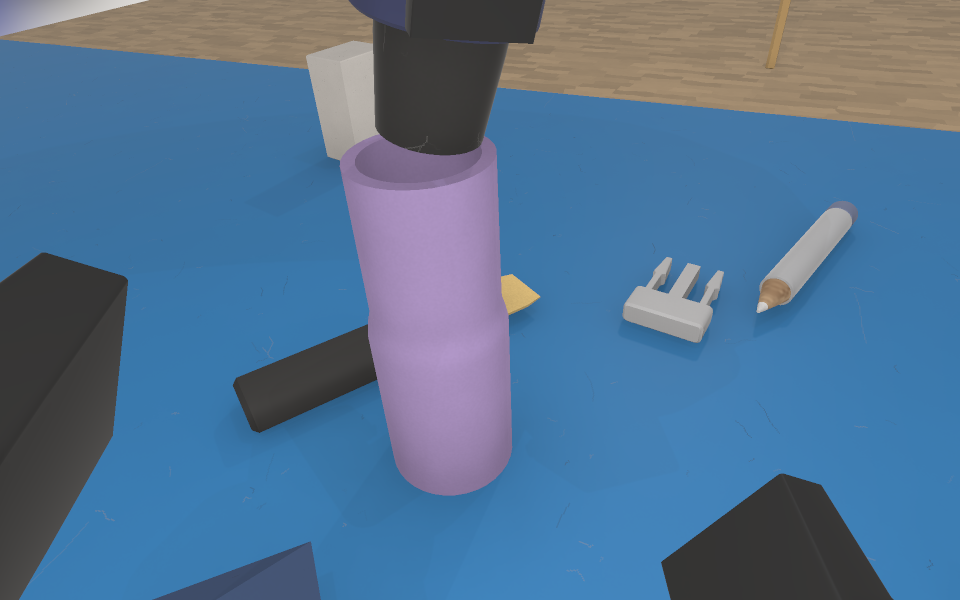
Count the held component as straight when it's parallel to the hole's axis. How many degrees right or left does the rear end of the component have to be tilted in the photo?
12° left.
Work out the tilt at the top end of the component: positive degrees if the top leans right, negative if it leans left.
+12°
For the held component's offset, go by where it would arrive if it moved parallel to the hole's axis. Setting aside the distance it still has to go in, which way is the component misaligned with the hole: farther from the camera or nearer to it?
Farther
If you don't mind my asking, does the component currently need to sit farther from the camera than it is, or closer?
closer
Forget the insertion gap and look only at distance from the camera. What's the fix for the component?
Move it toward the camera.
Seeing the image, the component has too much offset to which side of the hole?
The right
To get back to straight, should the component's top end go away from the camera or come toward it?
Away
